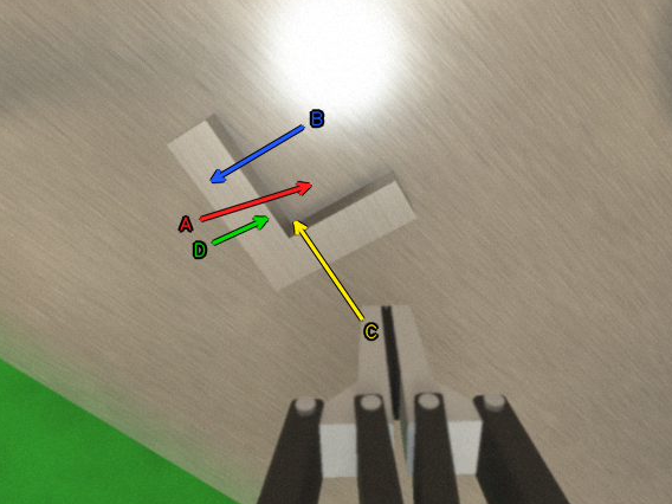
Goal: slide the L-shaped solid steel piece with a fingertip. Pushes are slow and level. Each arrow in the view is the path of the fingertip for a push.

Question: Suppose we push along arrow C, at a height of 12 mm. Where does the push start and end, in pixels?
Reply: From (361, 318) to (295, 222)

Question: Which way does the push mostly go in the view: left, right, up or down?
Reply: up

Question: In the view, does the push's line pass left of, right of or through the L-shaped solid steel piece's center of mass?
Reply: Through it

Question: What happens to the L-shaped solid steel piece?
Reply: It slides along with almost no turn.
